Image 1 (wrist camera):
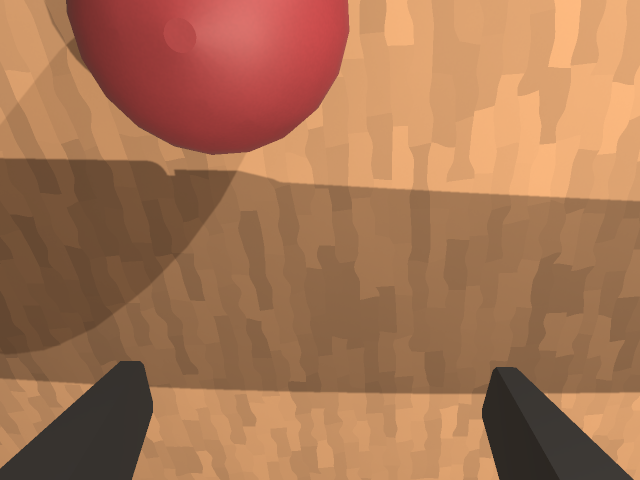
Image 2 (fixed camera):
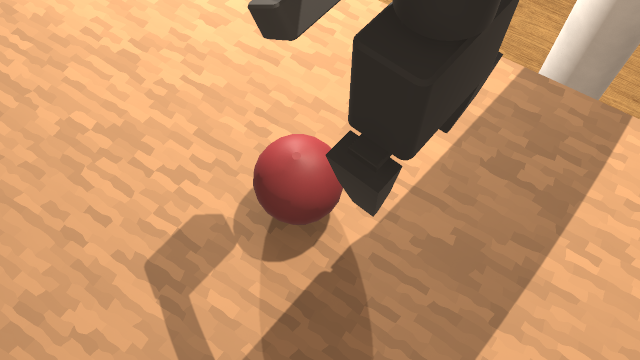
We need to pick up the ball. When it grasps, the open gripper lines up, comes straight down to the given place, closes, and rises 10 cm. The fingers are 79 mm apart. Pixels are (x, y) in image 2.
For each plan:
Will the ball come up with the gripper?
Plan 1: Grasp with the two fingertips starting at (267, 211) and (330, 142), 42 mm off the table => Yes
